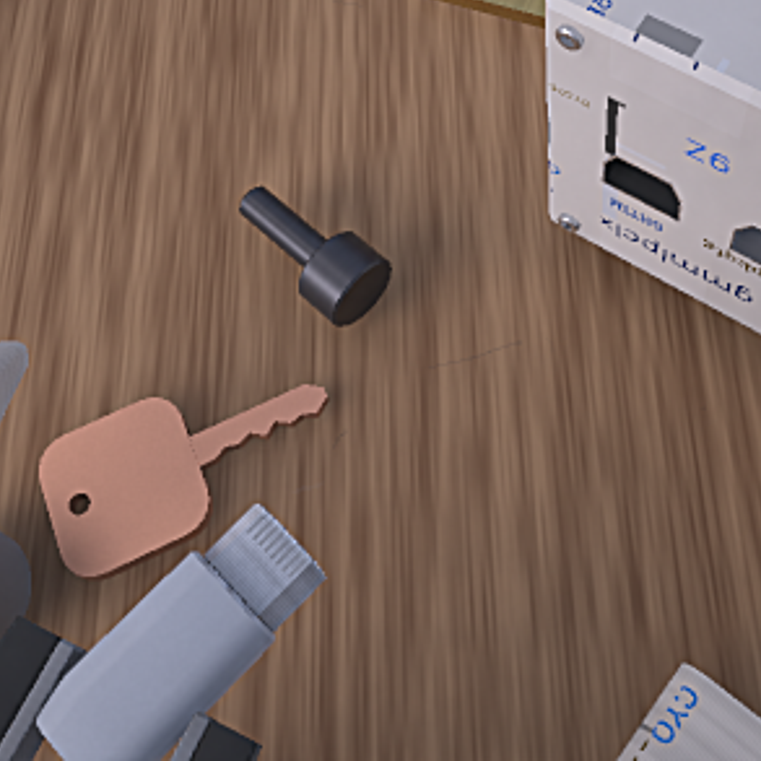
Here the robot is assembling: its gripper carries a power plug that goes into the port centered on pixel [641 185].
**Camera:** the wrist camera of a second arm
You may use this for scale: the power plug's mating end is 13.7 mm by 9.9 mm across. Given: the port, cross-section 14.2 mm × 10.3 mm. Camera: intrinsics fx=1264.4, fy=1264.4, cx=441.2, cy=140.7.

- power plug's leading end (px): [291, 538]
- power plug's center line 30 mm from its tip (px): [125, 705]
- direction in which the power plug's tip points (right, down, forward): [0.70, -0.64, 0.33]
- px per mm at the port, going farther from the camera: 2.7
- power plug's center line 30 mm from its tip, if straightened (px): [153, 733]
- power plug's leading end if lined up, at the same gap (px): [367, 597]
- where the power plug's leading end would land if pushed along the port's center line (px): [579, 131]
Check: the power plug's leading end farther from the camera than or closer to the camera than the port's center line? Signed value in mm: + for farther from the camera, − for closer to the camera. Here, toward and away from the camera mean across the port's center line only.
-4
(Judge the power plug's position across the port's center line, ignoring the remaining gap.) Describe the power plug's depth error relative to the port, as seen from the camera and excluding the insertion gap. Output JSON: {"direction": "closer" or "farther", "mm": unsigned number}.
{"direction": "closer", "mm": 4}
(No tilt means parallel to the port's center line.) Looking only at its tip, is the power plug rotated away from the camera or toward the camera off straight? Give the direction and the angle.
Toward the camera, 2°
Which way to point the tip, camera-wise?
Away from the camera.
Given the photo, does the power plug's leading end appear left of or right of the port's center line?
left
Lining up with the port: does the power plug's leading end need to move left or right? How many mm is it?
right, 13 mm
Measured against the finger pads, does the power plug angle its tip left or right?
right
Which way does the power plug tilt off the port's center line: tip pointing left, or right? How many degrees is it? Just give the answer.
right, 10 deg
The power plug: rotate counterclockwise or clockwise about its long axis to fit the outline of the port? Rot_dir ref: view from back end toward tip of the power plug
counterclockwise
